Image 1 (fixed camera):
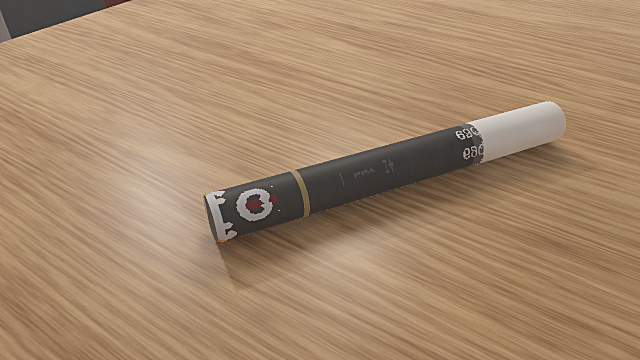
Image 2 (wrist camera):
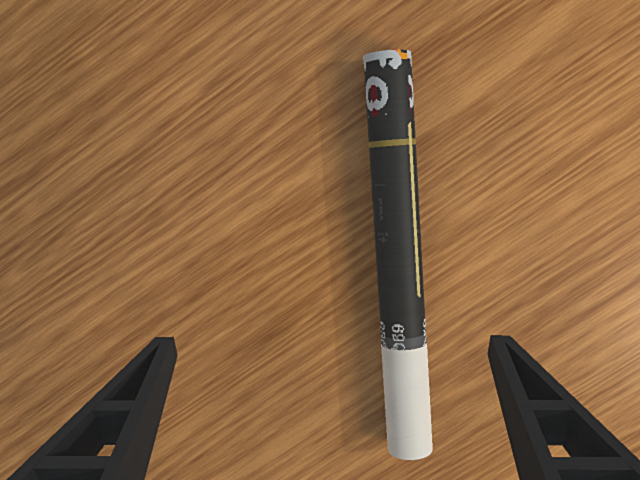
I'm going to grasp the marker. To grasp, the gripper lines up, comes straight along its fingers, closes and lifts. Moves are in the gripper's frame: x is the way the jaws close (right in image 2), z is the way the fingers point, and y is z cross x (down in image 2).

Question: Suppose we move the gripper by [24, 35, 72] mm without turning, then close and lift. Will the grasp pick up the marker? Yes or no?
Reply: No

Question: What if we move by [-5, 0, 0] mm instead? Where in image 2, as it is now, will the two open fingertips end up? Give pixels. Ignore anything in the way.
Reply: [151, 346] and [463, 344]

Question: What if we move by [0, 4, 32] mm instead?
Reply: [206, 272] and [459, 270]

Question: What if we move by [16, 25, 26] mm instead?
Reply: [271, 349] and [516, 348]

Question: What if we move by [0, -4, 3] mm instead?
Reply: [176, 321] and [487, 319]

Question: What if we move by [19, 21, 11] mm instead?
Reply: [280, 377] and [550, 376]

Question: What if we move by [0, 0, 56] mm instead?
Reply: [218, 211] and [445, 209]

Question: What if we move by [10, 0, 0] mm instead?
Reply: [224, 346] and [539, 344]
